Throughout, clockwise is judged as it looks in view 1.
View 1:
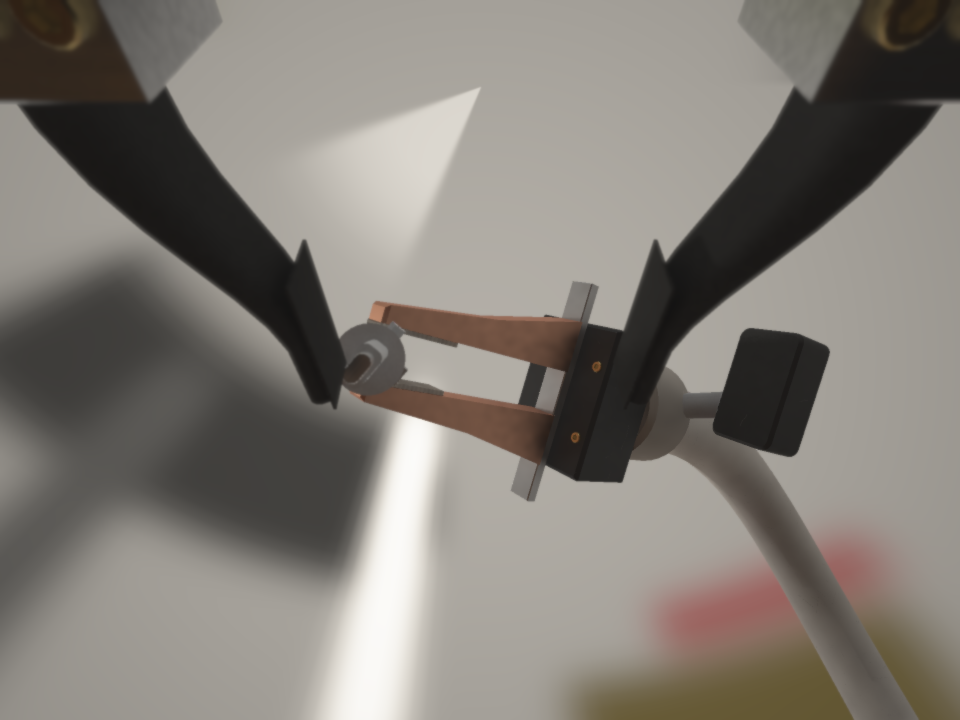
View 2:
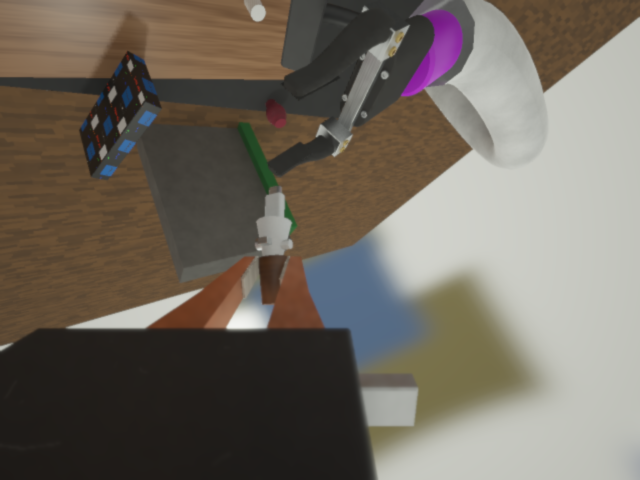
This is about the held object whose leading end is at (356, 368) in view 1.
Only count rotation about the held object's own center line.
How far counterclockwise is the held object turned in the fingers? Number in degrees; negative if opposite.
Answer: -24
